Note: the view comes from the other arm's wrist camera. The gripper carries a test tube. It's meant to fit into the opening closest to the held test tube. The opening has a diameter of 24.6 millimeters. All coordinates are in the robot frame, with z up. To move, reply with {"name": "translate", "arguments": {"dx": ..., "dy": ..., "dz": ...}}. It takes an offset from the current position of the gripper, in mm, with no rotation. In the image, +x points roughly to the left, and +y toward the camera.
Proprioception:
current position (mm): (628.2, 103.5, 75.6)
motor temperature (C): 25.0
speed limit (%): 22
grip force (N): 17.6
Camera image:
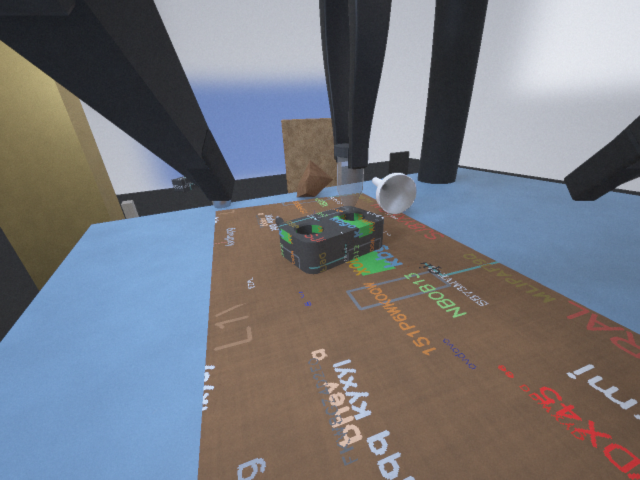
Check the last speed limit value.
22%
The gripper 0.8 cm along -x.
{"name": "translate", "arguments": {"dx": -8.0, "dy": 0.0, "dz": 0.0}}
